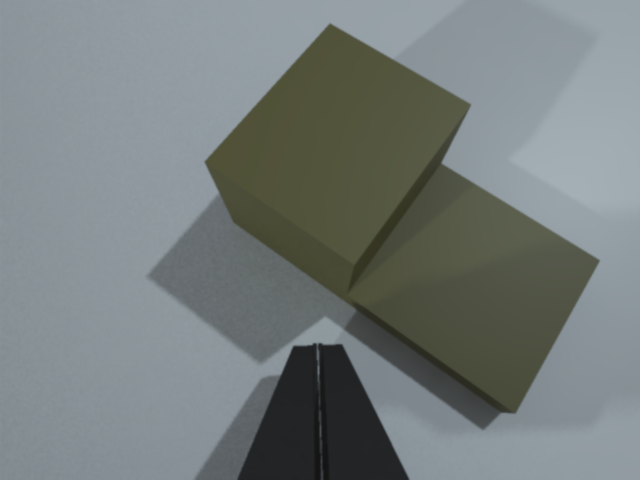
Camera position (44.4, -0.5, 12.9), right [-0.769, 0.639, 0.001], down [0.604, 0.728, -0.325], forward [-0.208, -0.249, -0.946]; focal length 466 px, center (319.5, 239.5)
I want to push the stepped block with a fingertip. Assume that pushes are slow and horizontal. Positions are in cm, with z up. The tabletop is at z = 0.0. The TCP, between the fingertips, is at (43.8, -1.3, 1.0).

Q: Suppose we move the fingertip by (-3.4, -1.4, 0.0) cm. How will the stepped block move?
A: It slides, and turns counterclockwise by about 10° (seen from above).

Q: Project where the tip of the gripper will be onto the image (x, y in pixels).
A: (380, 235)

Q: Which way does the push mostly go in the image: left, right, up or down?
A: up

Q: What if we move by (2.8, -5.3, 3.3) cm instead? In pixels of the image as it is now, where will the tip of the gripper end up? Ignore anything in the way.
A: (40, 225)
